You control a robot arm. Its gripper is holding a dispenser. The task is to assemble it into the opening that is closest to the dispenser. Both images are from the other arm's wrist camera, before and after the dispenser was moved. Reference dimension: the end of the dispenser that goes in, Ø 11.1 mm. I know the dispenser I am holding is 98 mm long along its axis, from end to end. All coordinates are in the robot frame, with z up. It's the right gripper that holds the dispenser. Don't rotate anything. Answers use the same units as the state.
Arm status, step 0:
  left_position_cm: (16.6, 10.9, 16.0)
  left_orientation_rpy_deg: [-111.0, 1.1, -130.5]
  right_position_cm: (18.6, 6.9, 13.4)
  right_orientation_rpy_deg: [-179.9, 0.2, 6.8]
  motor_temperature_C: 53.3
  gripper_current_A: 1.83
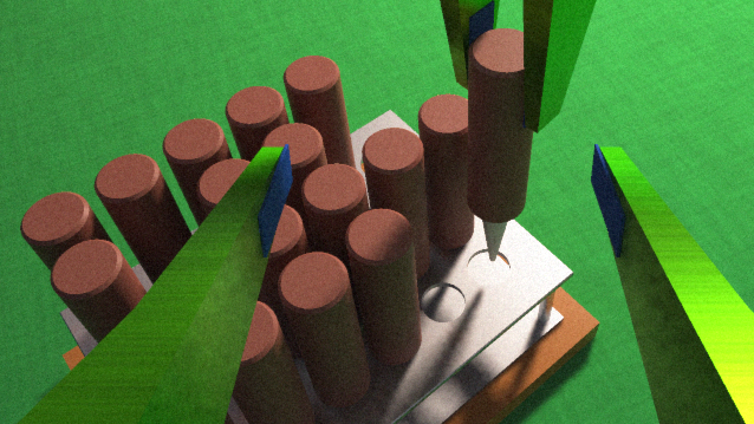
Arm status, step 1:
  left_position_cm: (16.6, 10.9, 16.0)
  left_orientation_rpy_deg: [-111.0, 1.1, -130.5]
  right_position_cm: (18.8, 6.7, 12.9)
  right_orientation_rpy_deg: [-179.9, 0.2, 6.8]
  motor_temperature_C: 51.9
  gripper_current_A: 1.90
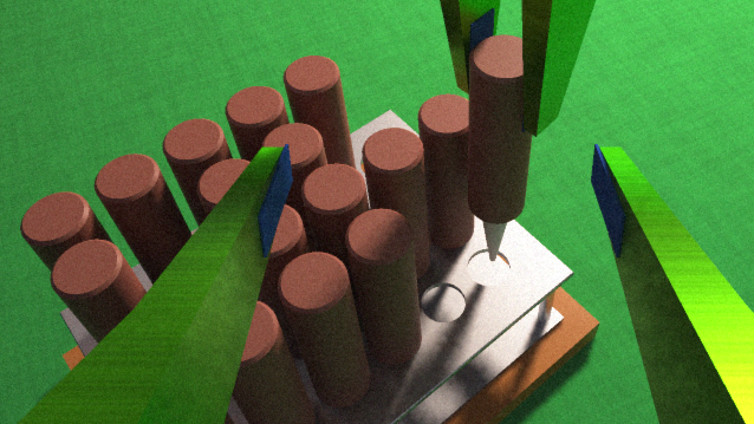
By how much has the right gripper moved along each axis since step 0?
(0.2, -0.2, -0.5)
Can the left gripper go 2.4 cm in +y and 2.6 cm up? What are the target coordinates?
(16.6, 13.3, 18.6)
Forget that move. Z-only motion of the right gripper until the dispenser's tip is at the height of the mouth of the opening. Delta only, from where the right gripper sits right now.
(0.0, 0.0, -0.3)
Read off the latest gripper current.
1.90 A
